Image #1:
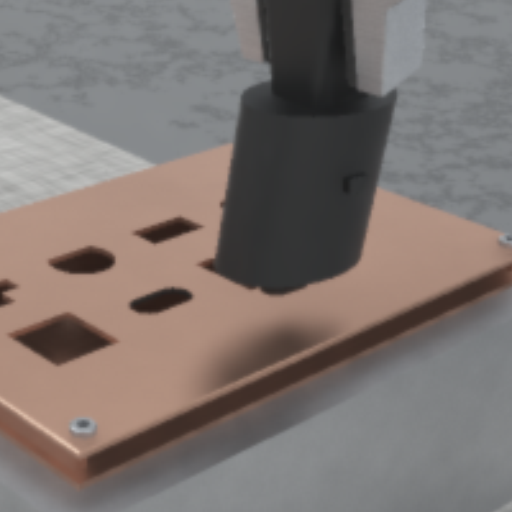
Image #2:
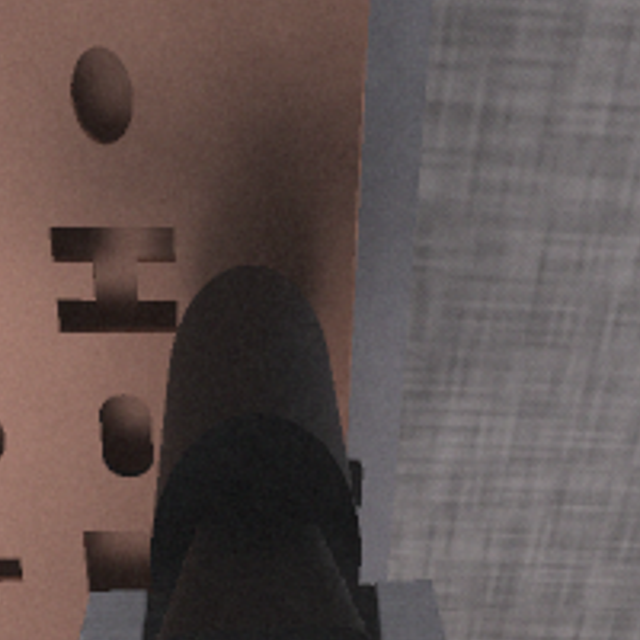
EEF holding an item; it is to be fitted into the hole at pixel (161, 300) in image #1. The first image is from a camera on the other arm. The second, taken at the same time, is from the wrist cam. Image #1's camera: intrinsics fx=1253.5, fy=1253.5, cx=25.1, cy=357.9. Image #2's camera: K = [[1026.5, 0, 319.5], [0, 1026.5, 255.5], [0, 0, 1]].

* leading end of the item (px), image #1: (283, 286)
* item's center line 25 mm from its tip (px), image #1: (303, 182)
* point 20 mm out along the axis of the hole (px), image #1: (166, 220)
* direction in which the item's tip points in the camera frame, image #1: [-0.07, 0.87, 0.49]
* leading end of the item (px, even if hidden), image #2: (249, 367)
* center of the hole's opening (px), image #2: (126, 436)
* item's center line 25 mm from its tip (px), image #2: (253, 464)
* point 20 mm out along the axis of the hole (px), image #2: (109, 519)
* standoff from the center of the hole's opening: 6.1 mm
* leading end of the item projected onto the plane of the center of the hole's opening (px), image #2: (250, 345)
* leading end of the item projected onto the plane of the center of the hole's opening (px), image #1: (280, 310)
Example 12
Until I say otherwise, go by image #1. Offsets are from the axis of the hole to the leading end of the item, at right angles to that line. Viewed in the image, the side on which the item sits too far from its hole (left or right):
Right
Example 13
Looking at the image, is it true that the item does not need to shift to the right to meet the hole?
Yes
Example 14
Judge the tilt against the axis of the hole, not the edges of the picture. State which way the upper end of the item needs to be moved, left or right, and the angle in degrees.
Left, 4 degrees
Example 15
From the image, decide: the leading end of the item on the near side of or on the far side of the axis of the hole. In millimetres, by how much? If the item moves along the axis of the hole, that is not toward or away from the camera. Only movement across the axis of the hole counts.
near side, 0.4 mm
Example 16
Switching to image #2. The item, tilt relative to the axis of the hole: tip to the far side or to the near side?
far side
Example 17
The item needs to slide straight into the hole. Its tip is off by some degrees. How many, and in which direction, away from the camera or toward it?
3 degrees, away from the camera.
